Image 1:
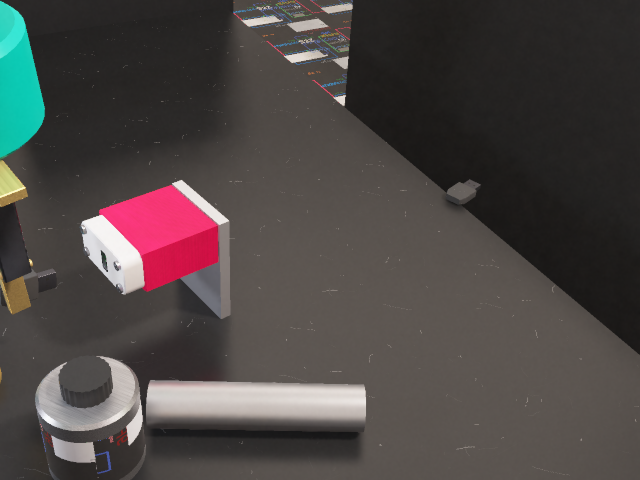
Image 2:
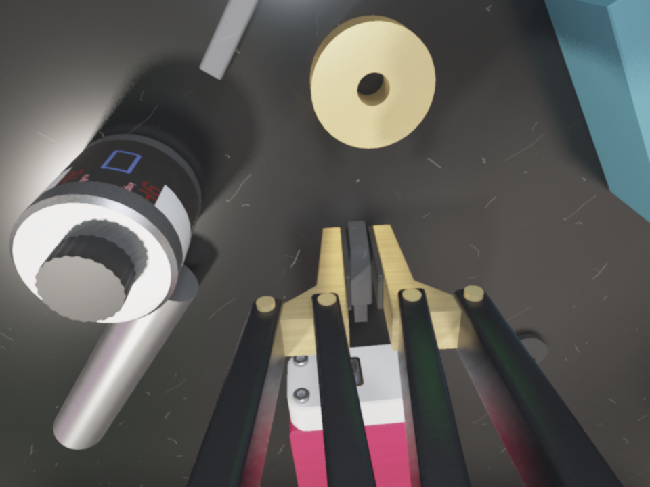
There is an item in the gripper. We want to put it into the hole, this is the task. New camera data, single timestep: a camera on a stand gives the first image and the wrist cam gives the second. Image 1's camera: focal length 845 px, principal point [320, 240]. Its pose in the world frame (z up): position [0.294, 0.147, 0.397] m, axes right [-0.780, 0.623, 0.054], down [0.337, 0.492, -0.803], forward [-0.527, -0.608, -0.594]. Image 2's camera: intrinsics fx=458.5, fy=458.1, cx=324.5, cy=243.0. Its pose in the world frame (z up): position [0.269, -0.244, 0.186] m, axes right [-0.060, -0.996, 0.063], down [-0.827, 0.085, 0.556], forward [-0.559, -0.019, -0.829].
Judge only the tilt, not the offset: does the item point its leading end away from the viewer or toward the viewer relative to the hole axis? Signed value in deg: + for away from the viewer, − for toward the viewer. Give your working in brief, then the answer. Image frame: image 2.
Leading end at [359, 309]
30 mm back along its center line: [358, 245]
If it were straight, that would be at [358, 240]
The difference has a component of 5.2 px toward the viewer
At about 1.75 px/mm, that's 5.2 / 1.75 = 3.0 mm
Its rear end leans asin(3.0 / 30) = 6° that way, so its leading end points away from the viewer
Answer: 6
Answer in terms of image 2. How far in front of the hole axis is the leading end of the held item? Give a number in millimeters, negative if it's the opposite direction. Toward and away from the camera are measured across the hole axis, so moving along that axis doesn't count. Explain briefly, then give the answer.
Image 2: leading end at [359, 309], hole at [352, 371]
Image 1: leading end at [54, 277], hole at [104, 261]
Let g be the gap along the axis, d the offset away from image 2's camera, and s the offset to the right in image 2
s ≈ 3.4 mm
In image 2 it looks 21.5 mm out along the axis: 0.65 g + 0.76 d - 0.01 s = 21.5
In image 1 it looks 31.0 mm out along the axis: 0.95 g + 0.22 d + 0.22 s = 31.0
Solving: g = 31.5 mm, d = 1.4 mm
Answer: -1.4
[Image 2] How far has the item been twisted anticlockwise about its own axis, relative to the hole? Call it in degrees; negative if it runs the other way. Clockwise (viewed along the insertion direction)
-3
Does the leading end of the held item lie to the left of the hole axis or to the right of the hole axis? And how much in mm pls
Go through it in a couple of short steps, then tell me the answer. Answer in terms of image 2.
Leading end at [359, 309], hole at [352, 371]
Gap along the axis ≈ 31.5 mm
Pushed straight in, it lands at [361, 368]
Its miss has a component of 8.4 px to the right
Scale that way ≈ 2.52 px/mm
Offset = 8.4 / 2.52 = 3.3 mm
Answer: 3.3 mm right
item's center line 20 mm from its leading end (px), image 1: [23, 287]
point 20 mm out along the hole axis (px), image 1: [74, 272]
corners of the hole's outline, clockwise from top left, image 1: [101, 251], [105, 255], [107, 270], [103, 266]
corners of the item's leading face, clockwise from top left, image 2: [352, 297], [364, 296], [367, 321], [354, 322]
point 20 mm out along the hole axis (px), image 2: [351, 335]
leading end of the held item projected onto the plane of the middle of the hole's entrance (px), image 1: [101, 259]
